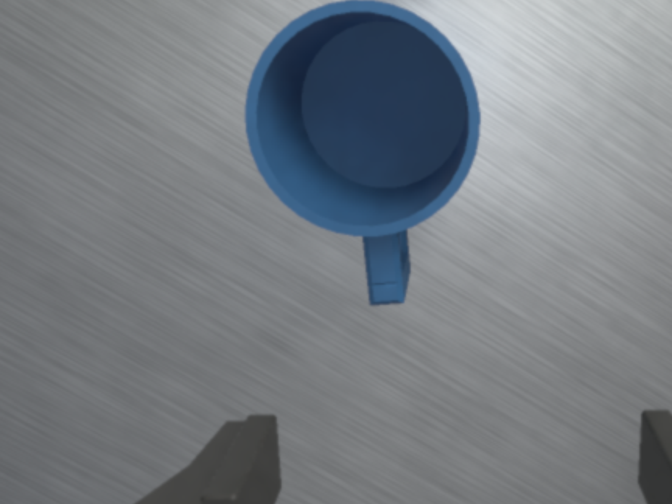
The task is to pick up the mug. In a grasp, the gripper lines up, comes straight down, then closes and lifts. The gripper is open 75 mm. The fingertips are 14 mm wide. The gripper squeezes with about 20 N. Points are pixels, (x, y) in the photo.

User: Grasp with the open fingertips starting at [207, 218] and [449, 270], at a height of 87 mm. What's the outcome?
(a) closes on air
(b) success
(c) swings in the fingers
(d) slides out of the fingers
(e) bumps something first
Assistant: a
